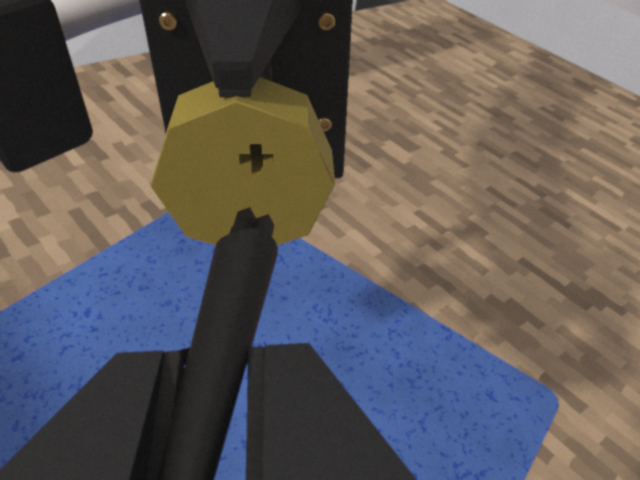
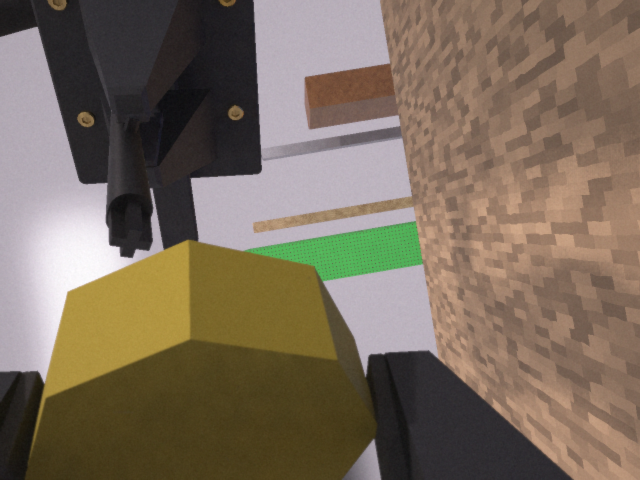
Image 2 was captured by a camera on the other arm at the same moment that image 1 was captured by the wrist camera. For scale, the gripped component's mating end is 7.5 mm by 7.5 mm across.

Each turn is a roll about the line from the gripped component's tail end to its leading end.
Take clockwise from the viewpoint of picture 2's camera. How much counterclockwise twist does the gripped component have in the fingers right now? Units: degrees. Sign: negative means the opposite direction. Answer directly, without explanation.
-23
